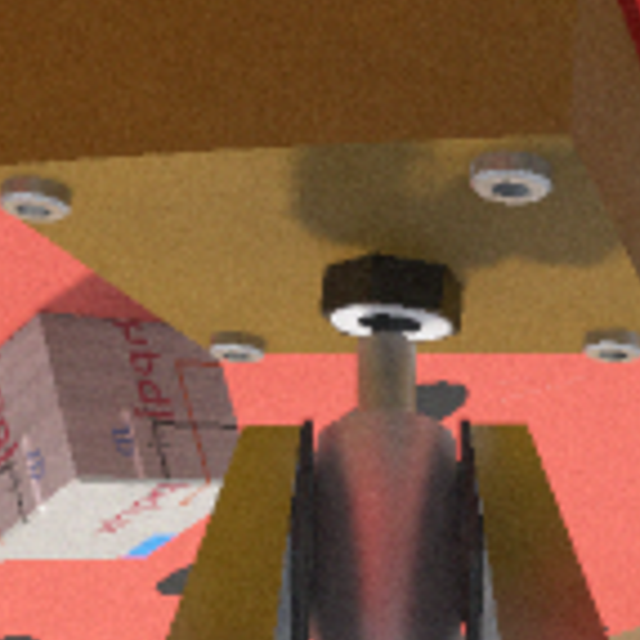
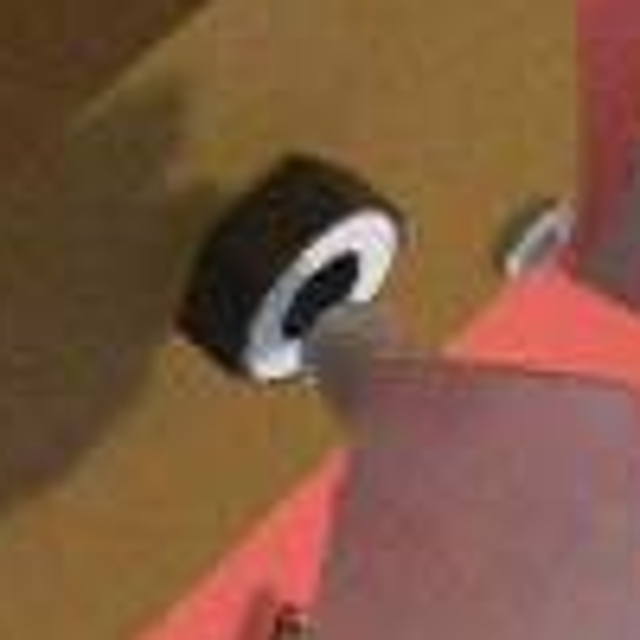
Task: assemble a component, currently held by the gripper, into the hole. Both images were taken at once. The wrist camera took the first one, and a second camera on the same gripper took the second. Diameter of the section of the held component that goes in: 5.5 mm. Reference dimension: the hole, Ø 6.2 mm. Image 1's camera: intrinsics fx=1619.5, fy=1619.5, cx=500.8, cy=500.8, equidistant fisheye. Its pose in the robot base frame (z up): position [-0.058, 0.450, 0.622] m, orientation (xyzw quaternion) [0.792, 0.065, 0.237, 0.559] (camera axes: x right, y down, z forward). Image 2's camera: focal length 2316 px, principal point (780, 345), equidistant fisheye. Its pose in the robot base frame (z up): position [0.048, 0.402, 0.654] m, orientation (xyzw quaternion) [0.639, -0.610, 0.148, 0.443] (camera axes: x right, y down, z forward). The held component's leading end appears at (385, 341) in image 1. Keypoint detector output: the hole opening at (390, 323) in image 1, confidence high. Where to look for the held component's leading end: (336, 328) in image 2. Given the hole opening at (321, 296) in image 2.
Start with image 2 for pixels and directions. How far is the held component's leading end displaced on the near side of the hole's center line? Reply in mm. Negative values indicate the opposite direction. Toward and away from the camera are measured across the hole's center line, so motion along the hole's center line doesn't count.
0
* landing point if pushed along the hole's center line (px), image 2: (310, 306)
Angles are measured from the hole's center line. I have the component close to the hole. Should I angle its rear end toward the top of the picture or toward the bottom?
Top
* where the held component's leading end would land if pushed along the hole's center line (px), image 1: (387, 321)
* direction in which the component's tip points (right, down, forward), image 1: [-0.04, -0.88, 0.47]
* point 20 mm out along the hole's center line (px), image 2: (597, 530)
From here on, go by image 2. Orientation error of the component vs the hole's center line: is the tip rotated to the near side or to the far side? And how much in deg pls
far side, 14 deg
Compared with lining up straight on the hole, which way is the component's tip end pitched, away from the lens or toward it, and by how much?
Away from the lens, 14°
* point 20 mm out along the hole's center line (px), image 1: (371, 538)
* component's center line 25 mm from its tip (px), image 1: (386, 591)
